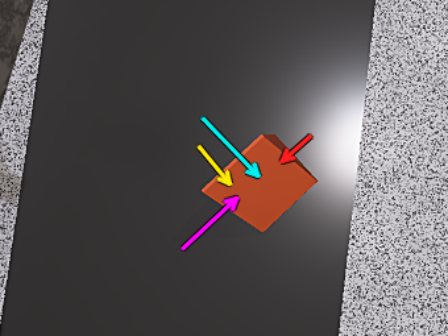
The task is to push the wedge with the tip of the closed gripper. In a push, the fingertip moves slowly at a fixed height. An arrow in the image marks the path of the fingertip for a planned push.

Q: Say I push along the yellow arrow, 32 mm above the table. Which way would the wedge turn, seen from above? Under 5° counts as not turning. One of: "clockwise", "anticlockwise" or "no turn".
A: anticlockwise
